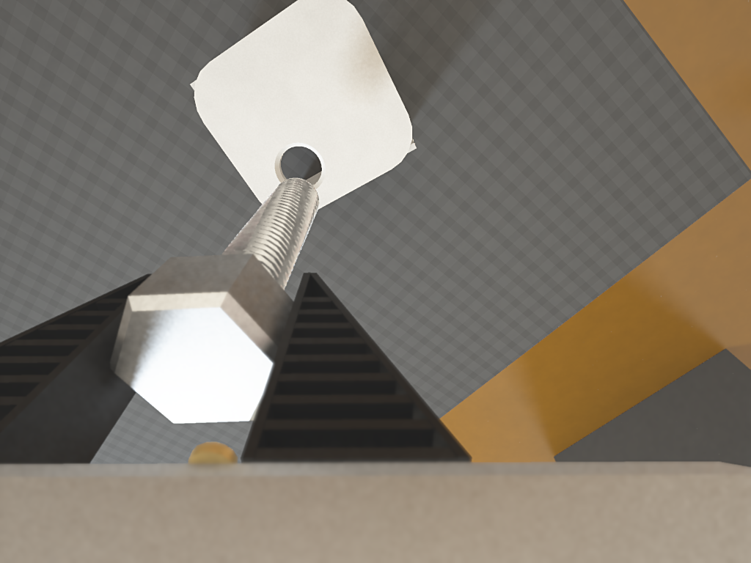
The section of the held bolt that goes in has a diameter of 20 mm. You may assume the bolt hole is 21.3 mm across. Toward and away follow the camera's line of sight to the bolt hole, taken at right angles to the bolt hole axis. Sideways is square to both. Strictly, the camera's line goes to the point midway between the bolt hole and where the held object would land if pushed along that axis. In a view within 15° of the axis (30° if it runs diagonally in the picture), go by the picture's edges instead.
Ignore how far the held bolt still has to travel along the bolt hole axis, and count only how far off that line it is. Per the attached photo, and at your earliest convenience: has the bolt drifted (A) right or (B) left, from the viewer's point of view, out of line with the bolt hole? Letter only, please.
A
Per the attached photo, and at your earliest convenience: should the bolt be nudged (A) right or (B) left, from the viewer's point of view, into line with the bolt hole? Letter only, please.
B
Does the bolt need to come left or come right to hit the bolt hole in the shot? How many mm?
Left, 6 mm
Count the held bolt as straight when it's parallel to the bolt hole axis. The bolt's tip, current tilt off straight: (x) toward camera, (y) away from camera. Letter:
y
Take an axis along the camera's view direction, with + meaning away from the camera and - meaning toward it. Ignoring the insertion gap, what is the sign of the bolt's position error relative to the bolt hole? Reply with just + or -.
+
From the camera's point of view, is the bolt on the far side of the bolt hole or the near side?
The far side
